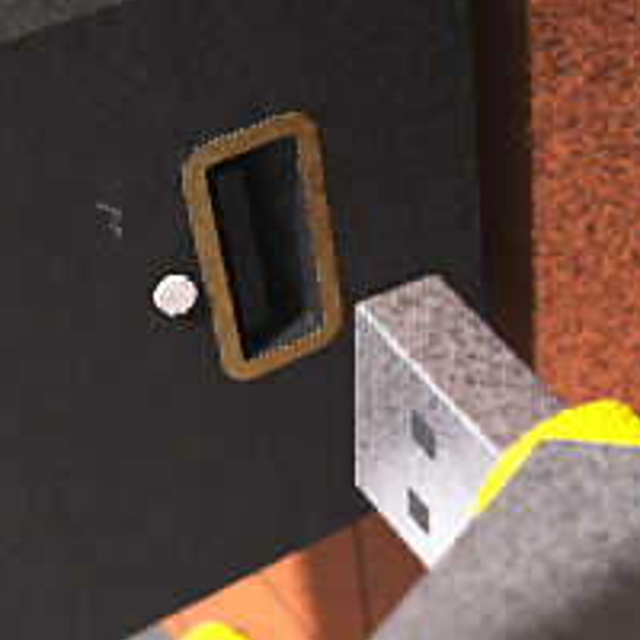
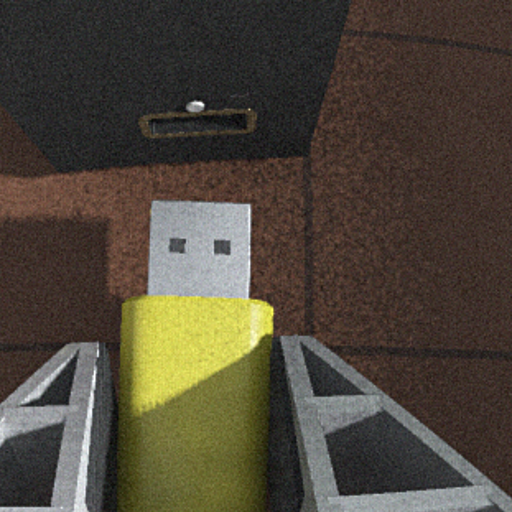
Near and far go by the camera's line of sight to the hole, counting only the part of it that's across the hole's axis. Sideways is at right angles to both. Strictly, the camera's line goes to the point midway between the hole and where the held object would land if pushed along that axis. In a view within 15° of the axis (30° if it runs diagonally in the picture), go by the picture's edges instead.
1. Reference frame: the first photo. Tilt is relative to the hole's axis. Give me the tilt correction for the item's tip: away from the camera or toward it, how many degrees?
Away from the camera, 4°
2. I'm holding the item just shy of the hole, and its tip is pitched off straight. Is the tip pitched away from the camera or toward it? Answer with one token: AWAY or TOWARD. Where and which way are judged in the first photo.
TOWARD
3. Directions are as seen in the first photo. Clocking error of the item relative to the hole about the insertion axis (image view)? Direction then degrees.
CW 4 deg
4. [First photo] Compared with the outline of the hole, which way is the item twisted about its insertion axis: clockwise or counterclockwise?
It's twisted clockwise.
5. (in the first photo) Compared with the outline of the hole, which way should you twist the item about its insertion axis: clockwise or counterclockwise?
Twist it counterclockwise.
